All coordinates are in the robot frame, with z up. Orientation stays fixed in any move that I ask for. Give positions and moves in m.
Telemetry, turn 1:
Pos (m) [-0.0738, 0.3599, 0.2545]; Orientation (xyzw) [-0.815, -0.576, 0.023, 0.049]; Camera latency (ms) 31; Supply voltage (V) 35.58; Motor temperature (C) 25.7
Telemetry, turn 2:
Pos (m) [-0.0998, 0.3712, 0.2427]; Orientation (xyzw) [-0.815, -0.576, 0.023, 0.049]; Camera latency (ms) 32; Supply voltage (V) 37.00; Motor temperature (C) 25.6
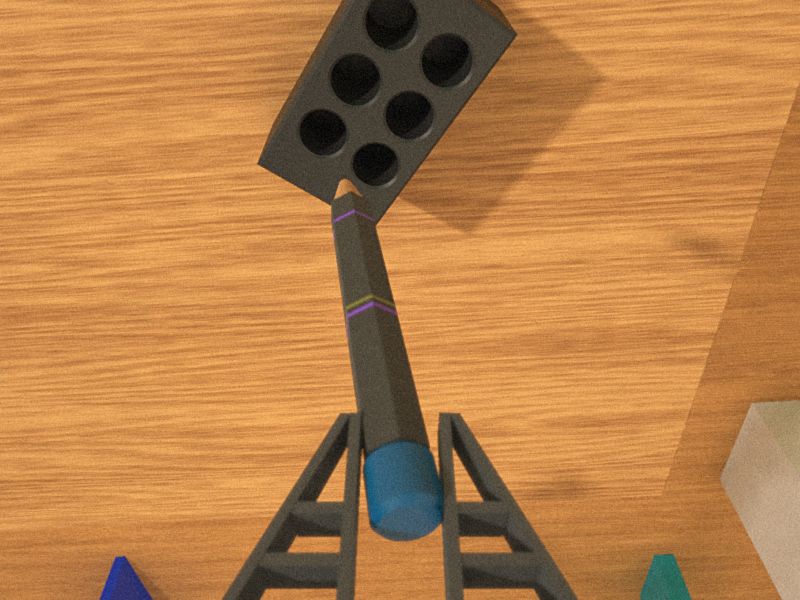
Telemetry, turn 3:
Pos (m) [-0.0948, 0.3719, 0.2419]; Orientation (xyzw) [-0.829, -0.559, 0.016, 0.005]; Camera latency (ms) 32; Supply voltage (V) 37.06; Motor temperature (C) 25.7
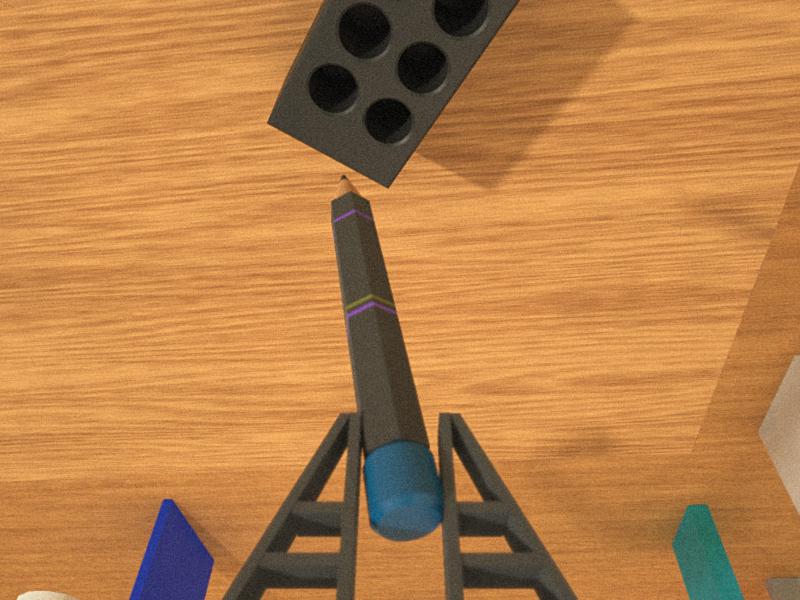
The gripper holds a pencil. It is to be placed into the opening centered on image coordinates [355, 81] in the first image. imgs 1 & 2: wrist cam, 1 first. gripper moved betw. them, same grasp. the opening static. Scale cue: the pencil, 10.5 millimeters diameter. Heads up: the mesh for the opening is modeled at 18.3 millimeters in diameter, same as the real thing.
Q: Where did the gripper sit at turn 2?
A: [-0.0998, 0.3712, 0.2427]

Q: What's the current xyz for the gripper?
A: [-0.0948, 0.3719, 0.2419]

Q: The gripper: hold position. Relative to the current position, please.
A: [0.0000, 0.0000, 0.0000]
